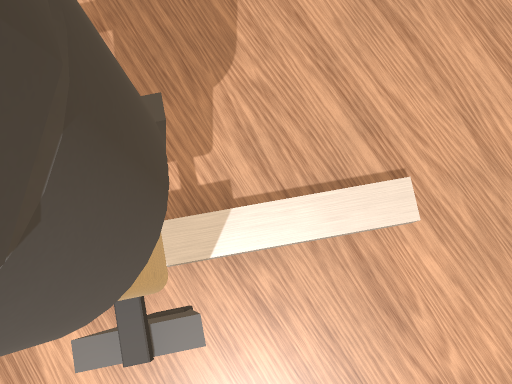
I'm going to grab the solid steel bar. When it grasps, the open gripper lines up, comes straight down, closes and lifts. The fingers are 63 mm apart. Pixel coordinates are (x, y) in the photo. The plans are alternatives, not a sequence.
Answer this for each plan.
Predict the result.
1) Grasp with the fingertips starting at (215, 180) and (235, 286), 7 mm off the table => It's held firmly, and lifts cleanly.
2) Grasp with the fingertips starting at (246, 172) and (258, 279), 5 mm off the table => It's held firmly, and lifts cleanly.
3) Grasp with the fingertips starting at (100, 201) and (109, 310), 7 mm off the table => It swings in the fingers, since they grip too far from its center of mass.
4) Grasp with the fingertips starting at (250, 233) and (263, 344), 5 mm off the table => A finger hits the solid steel bar on the way in.
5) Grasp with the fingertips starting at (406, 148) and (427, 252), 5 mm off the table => It swings in the fingers, since they grip too far from its center of mass.
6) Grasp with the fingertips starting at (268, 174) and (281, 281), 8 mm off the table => It's held firmly, and lifts cleanly.
